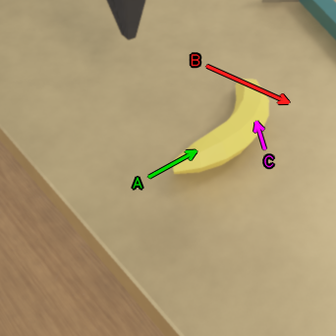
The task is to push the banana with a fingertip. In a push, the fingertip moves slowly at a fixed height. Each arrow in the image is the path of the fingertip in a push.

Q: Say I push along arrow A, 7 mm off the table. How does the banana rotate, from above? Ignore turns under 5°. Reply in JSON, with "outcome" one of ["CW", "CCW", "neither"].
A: {"outcome": "neither"}
